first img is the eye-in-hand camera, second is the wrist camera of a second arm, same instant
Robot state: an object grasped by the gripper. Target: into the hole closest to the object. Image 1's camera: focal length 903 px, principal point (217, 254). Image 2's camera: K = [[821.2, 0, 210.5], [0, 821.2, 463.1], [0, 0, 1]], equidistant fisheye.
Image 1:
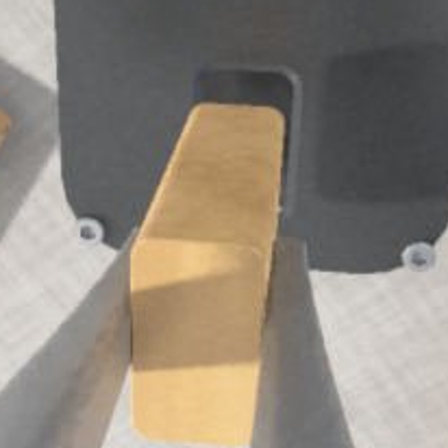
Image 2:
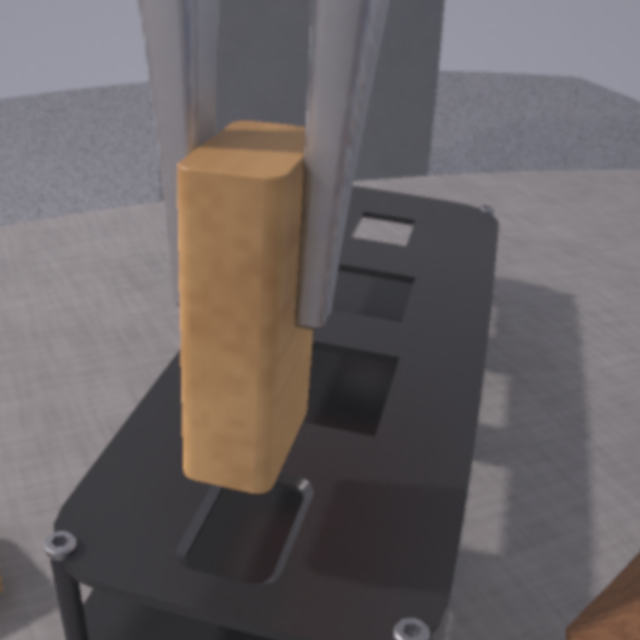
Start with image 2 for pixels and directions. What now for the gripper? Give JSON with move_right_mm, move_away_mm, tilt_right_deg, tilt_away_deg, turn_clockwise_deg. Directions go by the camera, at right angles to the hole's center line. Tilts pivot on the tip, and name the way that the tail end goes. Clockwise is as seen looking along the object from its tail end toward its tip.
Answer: {"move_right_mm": 0.5, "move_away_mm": -0.2, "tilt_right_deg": 0, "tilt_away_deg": 0, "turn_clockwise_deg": 0}
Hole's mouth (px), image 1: (245, 148)
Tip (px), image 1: (233, 184)
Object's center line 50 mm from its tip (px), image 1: (199, 333)
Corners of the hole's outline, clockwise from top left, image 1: (203, 69), (294, 75), (283, 221), (199, 215)
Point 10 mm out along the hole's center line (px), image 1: (241, 166)
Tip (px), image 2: (248, 439)
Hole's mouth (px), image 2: (247, 520)
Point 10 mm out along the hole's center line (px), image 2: (249, 480)
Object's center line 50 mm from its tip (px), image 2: (256, 168)
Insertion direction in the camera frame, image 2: [0.00, 0.79, 0.62]
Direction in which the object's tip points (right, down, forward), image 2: [0.00, 0.79, 0.62]
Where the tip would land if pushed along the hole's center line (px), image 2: (245, 519)
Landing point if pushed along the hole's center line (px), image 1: (242, 147)
